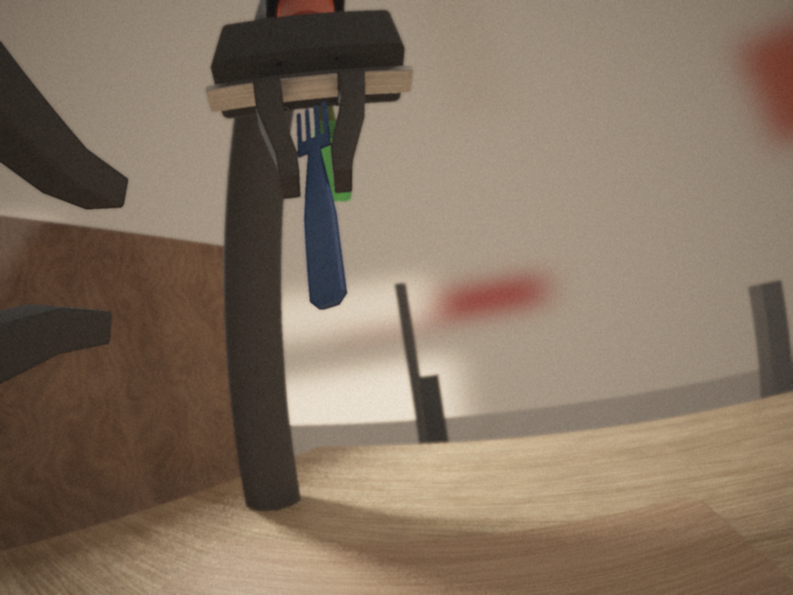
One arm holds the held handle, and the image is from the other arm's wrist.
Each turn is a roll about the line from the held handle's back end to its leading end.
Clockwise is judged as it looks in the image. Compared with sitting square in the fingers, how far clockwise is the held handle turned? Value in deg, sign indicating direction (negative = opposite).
-21.5
